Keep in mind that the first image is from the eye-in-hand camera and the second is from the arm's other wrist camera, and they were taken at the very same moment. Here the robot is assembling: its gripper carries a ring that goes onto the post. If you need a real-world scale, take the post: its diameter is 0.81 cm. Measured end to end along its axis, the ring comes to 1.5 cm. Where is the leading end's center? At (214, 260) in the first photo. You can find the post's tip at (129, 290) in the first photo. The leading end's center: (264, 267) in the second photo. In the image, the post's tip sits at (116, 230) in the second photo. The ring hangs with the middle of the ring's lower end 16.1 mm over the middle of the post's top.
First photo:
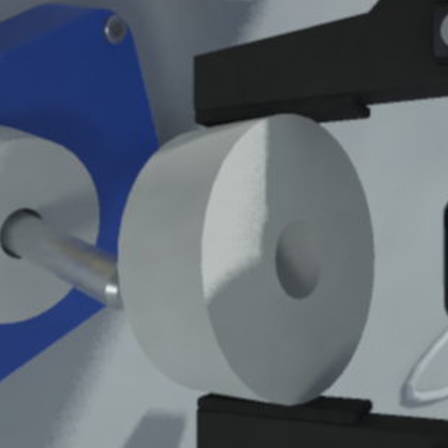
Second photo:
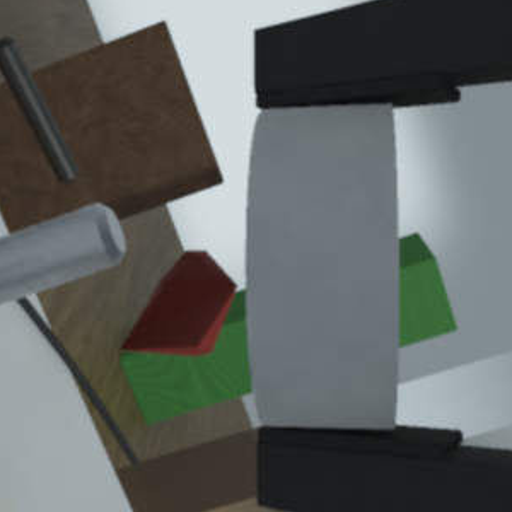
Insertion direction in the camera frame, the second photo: [-0.93, 0.31, 0.17]
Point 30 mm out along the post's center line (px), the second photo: (349, 149)
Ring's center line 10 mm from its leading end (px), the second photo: (349, 267)
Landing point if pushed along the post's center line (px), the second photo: (141, 308)

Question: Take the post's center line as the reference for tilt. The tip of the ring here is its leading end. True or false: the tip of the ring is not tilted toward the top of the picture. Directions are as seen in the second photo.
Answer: False

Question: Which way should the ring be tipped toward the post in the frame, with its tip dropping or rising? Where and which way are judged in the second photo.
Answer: dropping
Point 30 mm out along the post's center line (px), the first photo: (269, 363)

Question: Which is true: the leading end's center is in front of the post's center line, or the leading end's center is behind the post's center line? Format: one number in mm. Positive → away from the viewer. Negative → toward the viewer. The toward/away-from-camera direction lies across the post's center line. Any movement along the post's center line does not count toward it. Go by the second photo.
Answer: -1

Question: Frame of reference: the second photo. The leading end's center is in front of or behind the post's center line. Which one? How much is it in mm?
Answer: In front, 1 mm

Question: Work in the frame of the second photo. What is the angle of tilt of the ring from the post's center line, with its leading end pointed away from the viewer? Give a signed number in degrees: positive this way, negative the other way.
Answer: 2

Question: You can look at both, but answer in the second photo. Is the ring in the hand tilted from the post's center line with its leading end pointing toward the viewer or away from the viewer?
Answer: Away

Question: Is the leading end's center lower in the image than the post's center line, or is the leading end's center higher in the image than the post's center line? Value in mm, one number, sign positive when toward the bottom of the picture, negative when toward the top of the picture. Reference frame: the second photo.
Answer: 10

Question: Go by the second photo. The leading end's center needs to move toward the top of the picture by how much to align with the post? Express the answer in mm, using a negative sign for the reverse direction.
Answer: 10
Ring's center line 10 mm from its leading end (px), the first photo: (269, 259)
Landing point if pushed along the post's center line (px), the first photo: (143, 230)
